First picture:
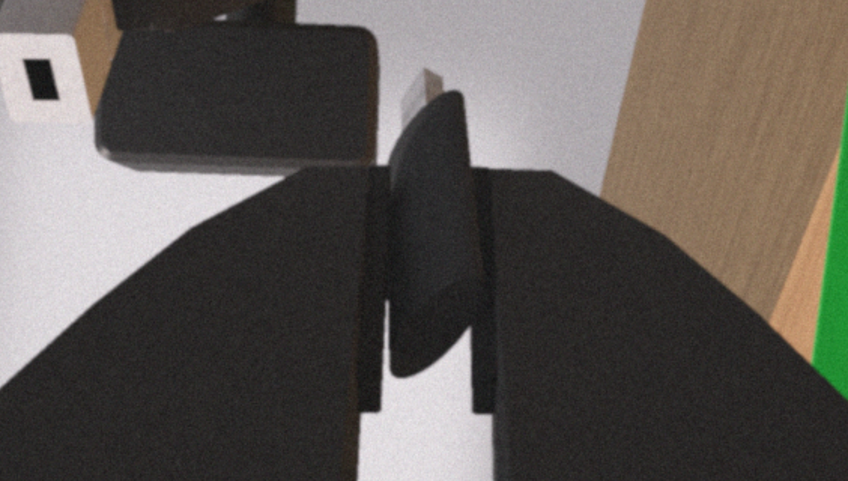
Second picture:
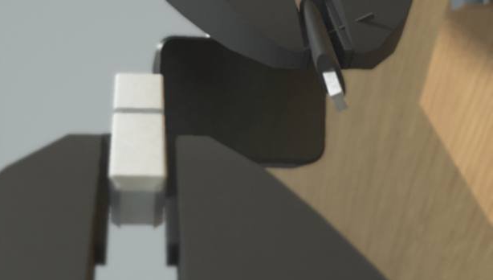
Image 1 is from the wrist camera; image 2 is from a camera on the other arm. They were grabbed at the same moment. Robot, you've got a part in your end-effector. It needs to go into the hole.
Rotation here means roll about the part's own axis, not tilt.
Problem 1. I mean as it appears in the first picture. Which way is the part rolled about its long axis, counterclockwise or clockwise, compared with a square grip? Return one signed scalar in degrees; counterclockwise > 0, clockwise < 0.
-31
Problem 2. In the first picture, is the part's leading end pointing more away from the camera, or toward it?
away
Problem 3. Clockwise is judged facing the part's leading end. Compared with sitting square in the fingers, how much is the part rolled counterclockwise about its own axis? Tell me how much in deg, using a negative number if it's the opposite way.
31
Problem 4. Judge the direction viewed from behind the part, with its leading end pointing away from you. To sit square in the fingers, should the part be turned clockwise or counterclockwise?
counterclockwise
